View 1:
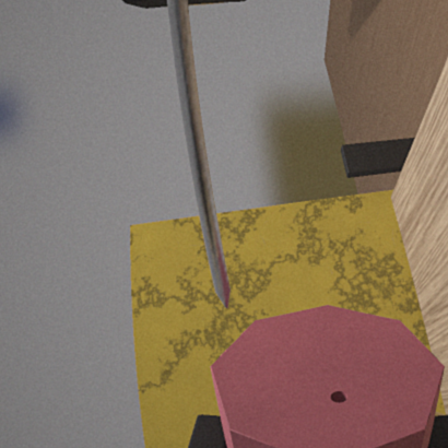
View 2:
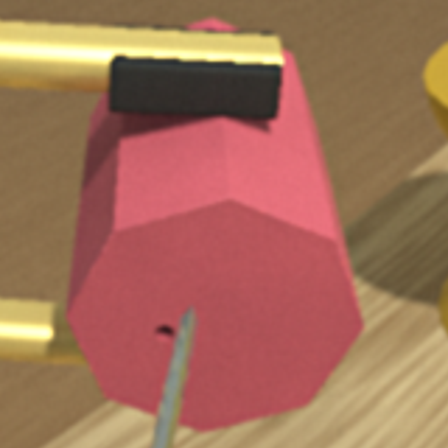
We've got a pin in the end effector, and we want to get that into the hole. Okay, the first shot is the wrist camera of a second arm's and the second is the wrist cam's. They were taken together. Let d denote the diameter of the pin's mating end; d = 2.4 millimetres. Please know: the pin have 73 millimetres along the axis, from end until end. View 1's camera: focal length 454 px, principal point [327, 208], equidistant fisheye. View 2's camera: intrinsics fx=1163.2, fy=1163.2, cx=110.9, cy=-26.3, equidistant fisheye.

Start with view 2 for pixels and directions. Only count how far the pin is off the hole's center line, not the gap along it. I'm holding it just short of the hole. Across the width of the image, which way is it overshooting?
To the right.
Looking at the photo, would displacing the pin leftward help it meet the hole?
Yes
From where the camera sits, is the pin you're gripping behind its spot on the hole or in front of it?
In front
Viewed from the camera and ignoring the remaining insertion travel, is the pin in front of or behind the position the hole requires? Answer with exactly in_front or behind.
in_front
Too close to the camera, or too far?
Too close.
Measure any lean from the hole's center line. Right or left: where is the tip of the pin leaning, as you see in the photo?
right
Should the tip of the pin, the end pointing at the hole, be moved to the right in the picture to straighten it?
No
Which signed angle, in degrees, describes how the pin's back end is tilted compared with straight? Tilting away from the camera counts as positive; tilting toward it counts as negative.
-3°
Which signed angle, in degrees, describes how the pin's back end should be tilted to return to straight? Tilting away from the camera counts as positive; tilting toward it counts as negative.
+3°
